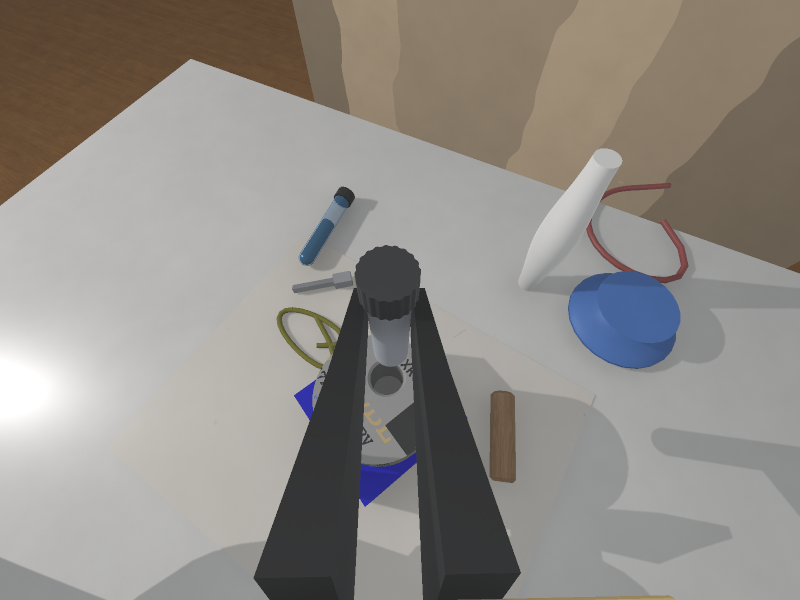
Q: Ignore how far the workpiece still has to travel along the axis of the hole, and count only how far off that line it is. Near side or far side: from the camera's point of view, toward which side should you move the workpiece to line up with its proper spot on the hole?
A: Near side

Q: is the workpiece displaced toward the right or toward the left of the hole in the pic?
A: toward the right

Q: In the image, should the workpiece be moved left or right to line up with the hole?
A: Left
